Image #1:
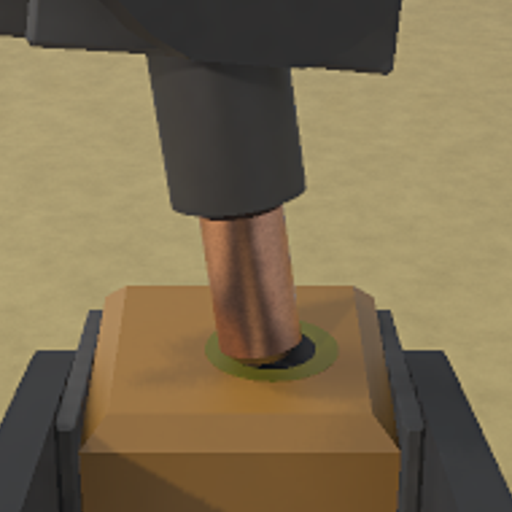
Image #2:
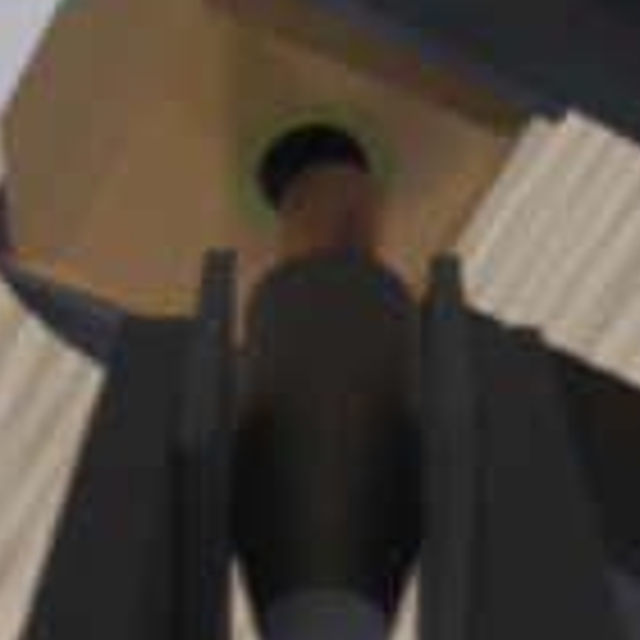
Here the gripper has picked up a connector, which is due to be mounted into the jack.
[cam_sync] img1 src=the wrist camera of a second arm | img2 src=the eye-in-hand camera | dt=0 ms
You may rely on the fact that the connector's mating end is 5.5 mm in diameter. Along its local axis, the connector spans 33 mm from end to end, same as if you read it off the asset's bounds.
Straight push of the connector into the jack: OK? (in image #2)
Not yet. Swing the connector's tail end 11° to the right, pivoting on its leading end. Move the connector 1 mm to the left and 2 mm toward the viewer. Then guide it straight in.
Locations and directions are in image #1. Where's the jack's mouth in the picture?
(271, 348)
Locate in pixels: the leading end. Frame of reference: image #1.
(261, 353)
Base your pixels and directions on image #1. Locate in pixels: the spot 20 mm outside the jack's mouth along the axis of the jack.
(275, 64)
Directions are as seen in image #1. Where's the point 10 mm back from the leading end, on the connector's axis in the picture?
(240, 210)
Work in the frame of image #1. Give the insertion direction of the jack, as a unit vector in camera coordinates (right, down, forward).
[0.00, 0.82, 0.57]
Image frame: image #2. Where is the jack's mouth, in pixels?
(313, 173)
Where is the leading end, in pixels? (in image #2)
(334, 198)
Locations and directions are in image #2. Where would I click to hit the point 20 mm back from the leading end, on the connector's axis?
(328, 438)
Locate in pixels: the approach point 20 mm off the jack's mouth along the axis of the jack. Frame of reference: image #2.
(380, 383)
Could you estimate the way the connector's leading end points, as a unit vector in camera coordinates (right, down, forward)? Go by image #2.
[0.03, -0.67, 0.74]
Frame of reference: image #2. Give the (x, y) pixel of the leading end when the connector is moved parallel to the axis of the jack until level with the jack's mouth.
(332, 194)
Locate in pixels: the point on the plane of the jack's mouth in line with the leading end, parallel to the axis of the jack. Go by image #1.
(261, 359)
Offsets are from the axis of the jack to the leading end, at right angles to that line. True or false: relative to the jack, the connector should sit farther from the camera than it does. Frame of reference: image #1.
True
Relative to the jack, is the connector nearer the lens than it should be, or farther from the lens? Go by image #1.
Nearer
